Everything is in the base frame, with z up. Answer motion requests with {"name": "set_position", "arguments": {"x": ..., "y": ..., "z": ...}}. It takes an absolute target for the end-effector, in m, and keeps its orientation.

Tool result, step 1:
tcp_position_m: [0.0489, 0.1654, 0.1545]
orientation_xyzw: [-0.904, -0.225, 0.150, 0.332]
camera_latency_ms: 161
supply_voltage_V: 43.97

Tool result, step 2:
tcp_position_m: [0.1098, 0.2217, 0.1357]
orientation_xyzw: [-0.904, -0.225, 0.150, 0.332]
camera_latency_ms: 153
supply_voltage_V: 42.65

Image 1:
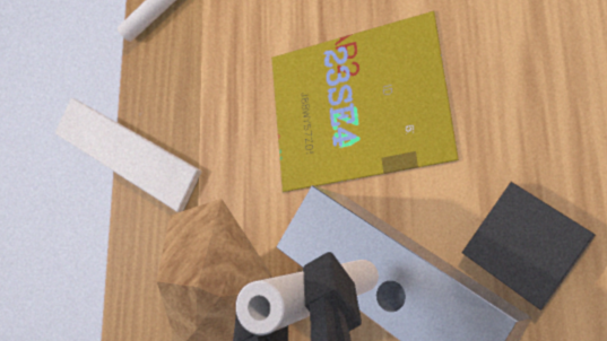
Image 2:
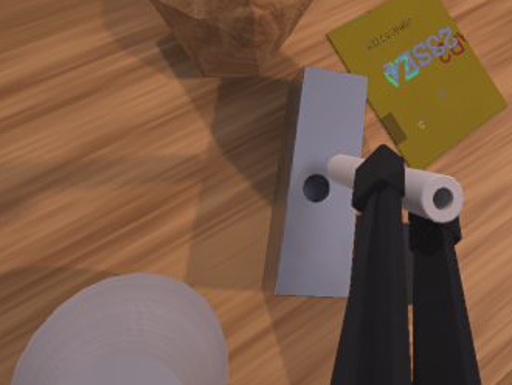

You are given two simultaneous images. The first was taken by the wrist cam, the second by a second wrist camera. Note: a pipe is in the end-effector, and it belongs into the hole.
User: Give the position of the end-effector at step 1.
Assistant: [0.0489, 0.1654, 0.1545]
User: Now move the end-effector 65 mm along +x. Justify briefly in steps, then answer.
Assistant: Now at [0.1098, 0.2217, 0.1357]
Move by [0.0650, 0.0000, 0.0000]
x: 0.1098 + 0.0650 = 0.1748
y: 0.2217 + 0.0000 = 0.2217
z: 0.1357 + 0.0000 = 0.1357
So: {"name": "set_position", "arguments": {"x": 0.1748, "y": 0.2217, "z": 0.1357}}
